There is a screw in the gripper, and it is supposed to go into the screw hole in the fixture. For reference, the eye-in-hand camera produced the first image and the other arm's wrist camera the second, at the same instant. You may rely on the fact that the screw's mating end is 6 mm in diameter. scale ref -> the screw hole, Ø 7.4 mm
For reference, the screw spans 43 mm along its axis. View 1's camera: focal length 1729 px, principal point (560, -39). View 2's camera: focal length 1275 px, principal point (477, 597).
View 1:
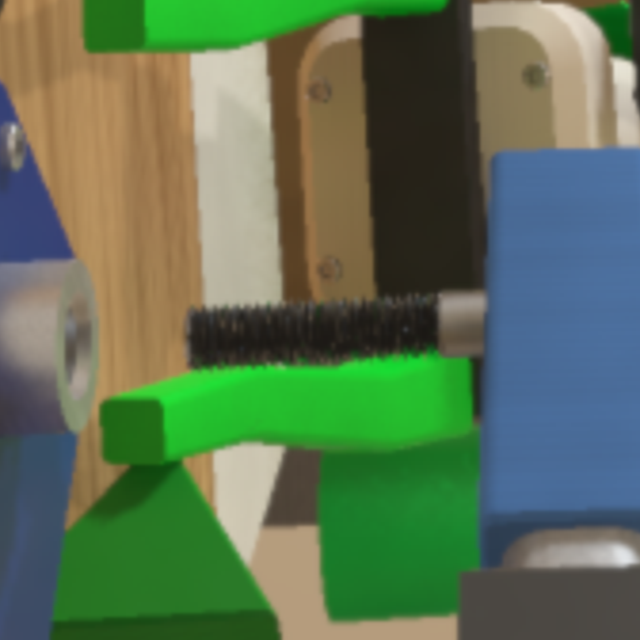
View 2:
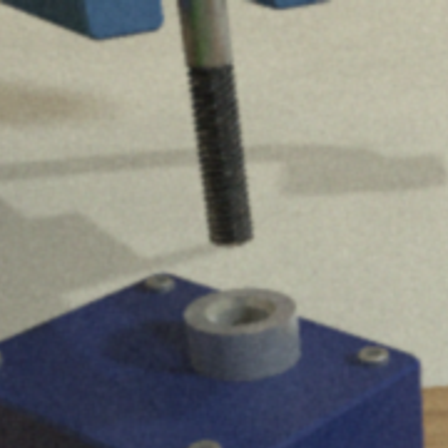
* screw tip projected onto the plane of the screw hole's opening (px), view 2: (240, 310)
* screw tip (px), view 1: (190, 339)
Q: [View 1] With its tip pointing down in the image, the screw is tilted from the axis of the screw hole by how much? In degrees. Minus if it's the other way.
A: 0
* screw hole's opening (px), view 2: (240, 310)
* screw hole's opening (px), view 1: (78, 345)
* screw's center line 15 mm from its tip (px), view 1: (358, 330)
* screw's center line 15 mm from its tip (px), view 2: (217, 122)
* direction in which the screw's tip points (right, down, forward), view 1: [-1.00, 0.05, -0.02]
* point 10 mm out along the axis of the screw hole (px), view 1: (191, 339)
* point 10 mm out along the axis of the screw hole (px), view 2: (231, 239)
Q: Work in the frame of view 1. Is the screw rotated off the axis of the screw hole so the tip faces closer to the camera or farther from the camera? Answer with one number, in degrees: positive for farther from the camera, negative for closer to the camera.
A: 0
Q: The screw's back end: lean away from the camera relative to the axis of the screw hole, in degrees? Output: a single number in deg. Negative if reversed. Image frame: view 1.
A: 0
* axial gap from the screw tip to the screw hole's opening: 10.0 mm
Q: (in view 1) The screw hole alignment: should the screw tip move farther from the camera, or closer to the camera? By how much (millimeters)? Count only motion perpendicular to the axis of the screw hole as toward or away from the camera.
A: 0.1 mm farther
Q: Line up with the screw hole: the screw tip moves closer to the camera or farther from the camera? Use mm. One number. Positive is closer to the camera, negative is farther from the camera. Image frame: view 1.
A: -0.1
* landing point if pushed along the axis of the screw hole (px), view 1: (78, 345)
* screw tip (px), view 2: (231, 239)
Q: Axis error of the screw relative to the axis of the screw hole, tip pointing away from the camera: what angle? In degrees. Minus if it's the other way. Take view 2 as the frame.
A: 0
